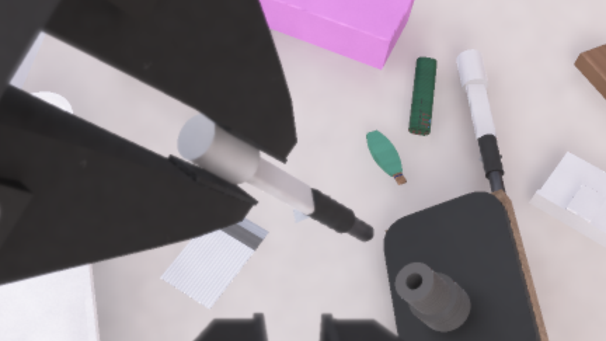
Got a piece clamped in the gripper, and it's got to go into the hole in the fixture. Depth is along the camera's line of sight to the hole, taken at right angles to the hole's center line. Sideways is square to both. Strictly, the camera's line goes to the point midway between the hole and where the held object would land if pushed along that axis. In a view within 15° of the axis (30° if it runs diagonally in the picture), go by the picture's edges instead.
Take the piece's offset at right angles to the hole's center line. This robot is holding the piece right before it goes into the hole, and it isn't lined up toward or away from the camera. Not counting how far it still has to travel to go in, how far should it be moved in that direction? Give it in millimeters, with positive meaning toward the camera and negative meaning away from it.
-8.0 mm
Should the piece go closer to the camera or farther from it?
Farther
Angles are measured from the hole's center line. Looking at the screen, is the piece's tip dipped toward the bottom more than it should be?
No
